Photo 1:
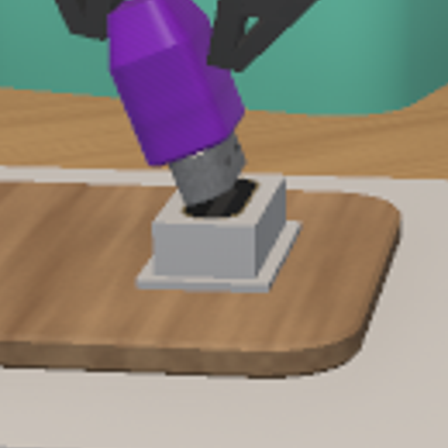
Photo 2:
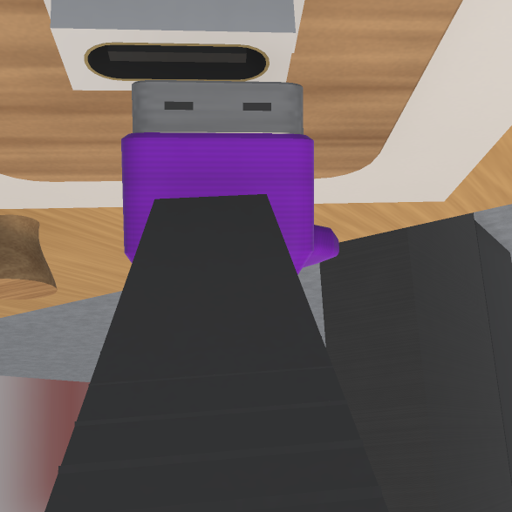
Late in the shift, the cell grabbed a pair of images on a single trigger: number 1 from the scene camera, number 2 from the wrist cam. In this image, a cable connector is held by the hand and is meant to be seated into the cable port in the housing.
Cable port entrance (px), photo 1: [221, 197]
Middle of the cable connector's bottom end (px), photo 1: [216, 183]
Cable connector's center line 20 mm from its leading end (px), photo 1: [159, 41]
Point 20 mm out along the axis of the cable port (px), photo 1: [218, 49]
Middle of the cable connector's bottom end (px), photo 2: [218, 85]
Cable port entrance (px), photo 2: [178, 63]
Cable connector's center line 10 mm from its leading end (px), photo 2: [219, 168]
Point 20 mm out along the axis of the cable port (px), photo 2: [182, 218]
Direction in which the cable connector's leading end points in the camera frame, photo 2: [0.00, -1.00, -0.10]
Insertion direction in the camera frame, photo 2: [-0.07, -0.96, 0.27]
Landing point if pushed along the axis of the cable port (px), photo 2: [217, 62]
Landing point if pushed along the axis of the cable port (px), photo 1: [217, 206]
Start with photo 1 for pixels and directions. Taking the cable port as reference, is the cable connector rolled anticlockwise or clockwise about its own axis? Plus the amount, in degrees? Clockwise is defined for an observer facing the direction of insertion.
Anticlockwise, 2°
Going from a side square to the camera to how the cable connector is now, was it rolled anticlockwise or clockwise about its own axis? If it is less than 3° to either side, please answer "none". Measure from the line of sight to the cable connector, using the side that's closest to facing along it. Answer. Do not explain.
Clockwise
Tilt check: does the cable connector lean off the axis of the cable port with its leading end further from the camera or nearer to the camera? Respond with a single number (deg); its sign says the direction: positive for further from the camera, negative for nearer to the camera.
-5
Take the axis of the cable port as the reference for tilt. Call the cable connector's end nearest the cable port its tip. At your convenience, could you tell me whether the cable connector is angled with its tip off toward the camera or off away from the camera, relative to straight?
Toward
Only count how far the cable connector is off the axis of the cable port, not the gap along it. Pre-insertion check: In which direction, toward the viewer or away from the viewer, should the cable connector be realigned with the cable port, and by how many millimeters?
Away from the viewer, 4.6 mm
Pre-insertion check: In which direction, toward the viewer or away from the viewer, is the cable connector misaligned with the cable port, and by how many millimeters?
Toward the viewer, 4.6 mm
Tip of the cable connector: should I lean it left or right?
Left.
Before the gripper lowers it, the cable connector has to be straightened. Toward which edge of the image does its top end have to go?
Right
